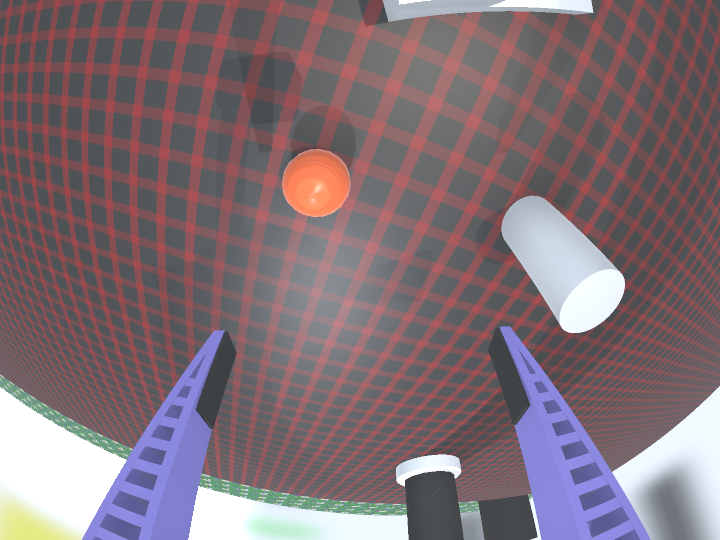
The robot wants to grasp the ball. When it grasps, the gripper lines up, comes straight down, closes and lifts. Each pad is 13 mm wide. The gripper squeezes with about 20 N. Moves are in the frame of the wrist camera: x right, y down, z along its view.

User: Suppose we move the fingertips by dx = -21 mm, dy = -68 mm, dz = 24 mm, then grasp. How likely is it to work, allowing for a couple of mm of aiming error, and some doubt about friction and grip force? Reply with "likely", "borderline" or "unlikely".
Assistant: likely
